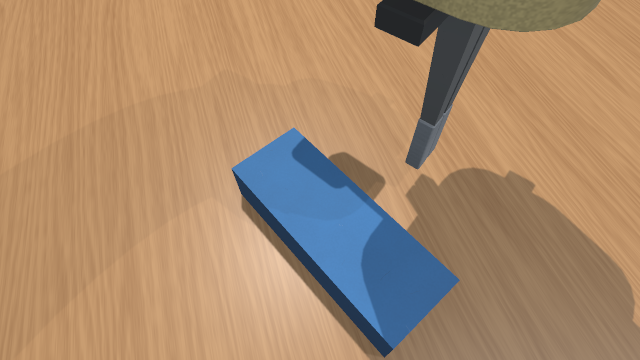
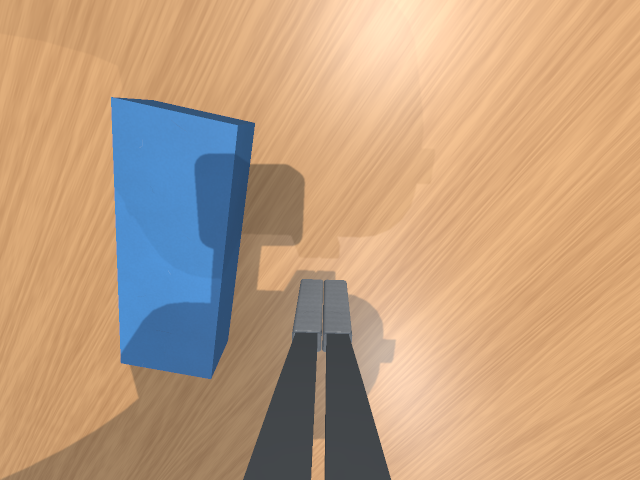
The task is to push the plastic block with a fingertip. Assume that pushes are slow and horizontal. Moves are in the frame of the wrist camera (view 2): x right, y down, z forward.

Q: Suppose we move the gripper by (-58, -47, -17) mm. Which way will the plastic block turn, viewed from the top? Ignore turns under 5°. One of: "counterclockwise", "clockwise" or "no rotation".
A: counterclockwise

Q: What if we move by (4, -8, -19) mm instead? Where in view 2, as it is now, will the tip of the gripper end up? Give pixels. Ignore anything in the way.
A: (335, 272)

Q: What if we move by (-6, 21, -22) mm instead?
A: (305, 361)

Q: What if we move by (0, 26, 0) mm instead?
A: (323, 353)

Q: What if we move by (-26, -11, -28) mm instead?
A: (236, 266)
